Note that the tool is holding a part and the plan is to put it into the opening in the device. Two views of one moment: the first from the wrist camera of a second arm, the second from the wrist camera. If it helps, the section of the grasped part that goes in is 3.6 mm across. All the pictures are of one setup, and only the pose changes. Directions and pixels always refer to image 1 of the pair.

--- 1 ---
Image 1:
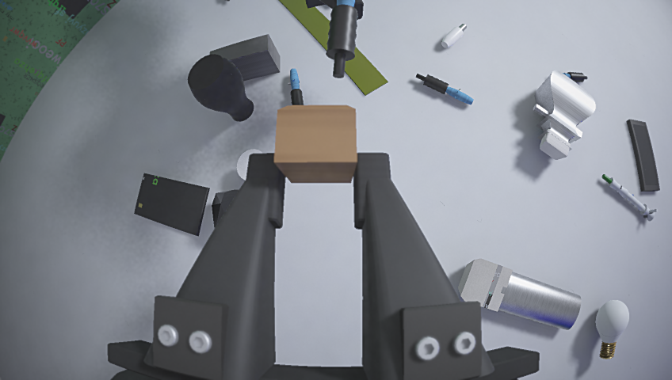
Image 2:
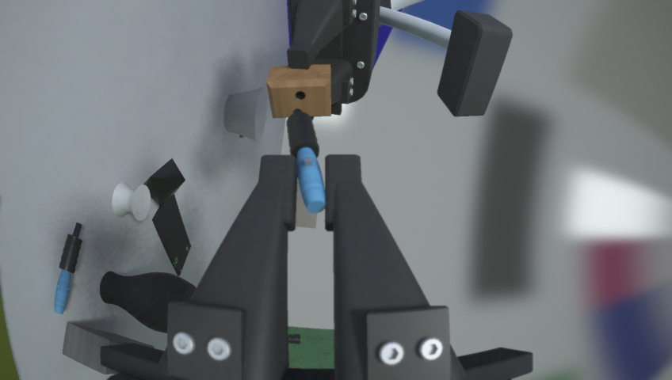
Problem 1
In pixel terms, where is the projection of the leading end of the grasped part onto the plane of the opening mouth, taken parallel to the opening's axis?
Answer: (338, 120)

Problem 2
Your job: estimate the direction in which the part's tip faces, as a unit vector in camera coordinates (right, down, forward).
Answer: [-0.09, 1.00, 0.02]

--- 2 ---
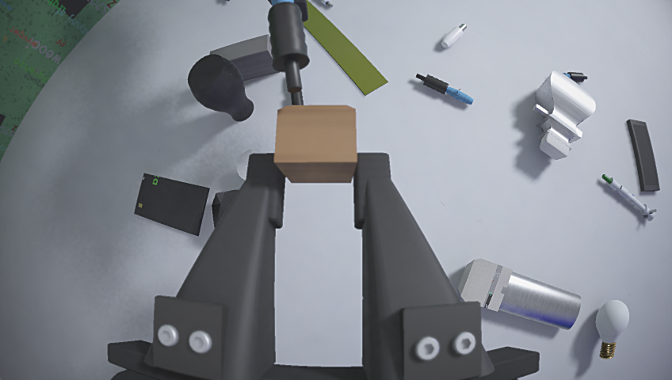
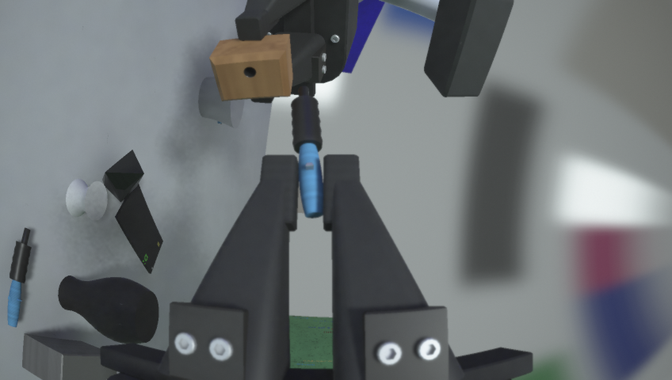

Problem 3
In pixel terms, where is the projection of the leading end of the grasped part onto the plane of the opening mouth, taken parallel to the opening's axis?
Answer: (294, 91)

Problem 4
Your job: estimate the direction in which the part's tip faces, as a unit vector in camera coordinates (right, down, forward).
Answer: [0.18, 0.98, -0.08]

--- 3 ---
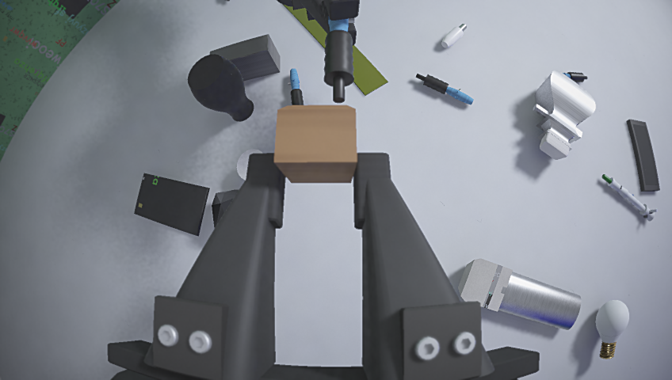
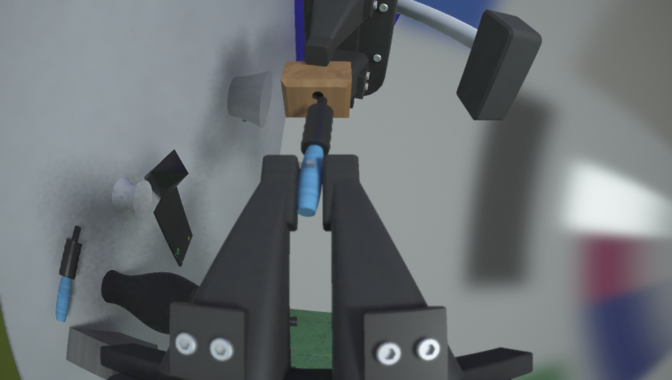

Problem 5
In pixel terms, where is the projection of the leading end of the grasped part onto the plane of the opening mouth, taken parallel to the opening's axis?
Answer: (338, 117)

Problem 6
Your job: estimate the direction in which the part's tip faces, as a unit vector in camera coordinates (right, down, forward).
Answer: [0.00, 0.98, -0.21]

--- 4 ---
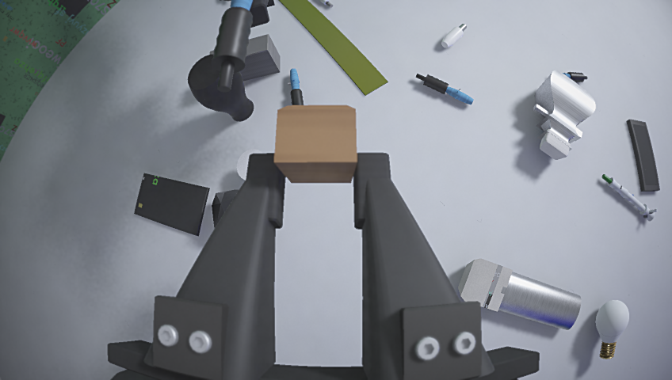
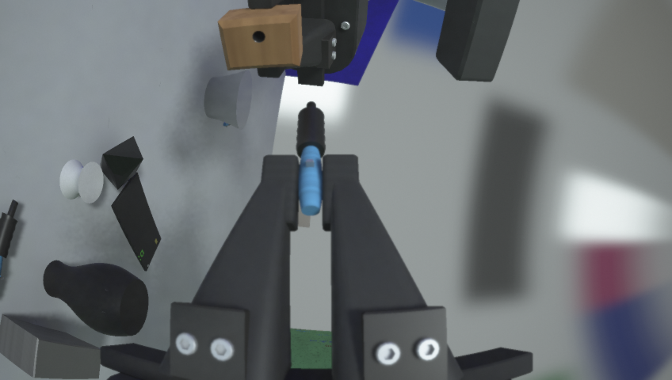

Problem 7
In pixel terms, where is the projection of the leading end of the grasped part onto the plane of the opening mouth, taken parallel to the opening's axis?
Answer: (222, 98)

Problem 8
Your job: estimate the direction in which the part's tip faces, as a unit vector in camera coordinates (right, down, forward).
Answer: [0.00, 0.99, -0.12]

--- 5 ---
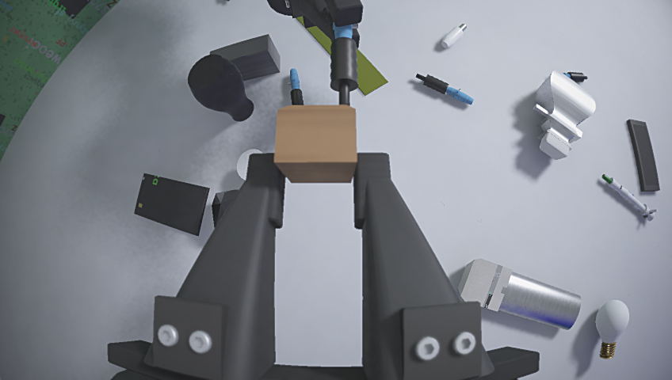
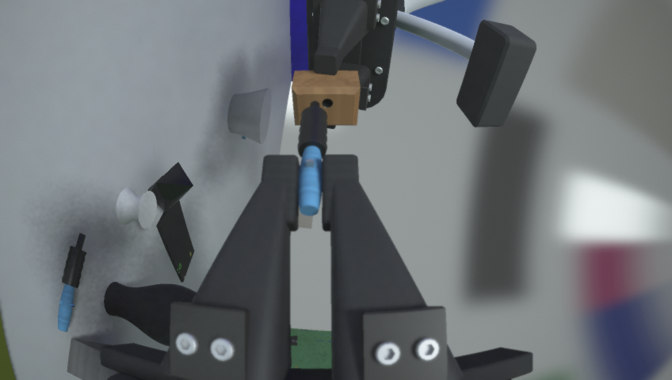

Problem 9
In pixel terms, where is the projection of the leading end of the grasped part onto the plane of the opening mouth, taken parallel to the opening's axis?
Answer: (344, 126)

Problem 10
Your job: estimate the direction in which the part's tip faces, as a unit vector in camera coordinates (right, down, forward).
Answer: [0.00, 0.99, -0.16]

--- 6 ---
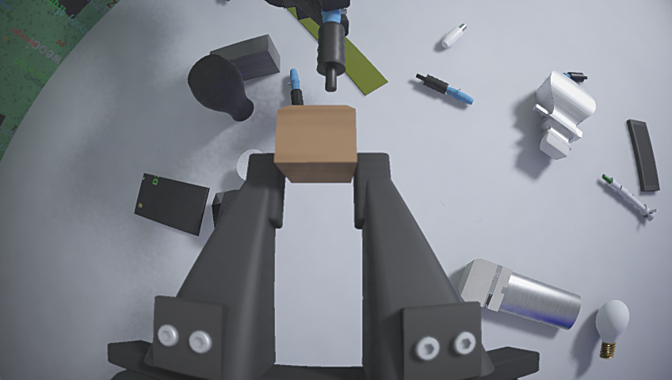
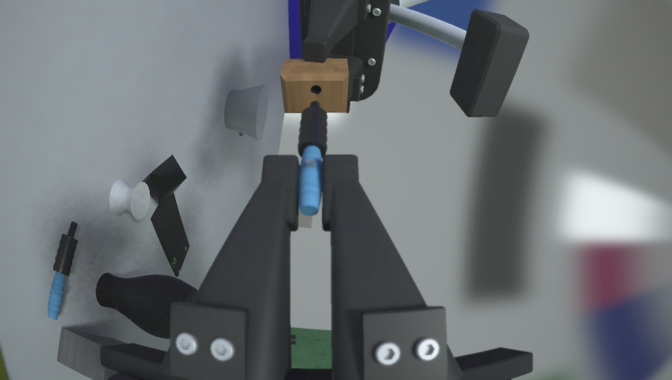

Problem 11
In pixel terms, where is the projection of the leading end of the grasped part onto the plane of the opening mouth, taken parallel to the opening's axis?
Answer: (330, 120)

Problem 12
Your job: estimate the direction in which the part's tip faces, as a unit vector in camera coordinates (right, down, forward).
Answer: [0.00, 0.99, -0.16]
